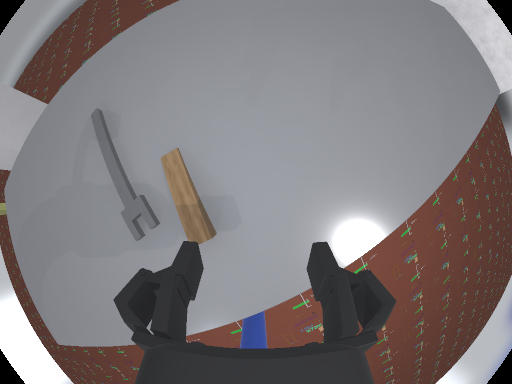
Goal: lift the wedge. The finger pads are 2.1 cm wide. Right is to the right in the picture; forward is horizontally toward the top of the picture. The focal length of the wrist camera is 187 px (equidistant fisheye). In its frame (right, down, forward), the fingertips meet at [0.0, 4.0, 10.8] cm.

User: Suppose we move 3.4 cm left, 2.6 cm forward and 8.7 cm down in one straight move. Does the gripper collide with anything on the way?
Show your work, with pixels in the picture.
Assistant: Path of the gripper's tip: [255, 258] to [223, 207]
Height above the table: 7.3 cm to -1.4 cm
After 5.3 cm, a finger hits the wedge at [195, 233].
Answer: Yes.
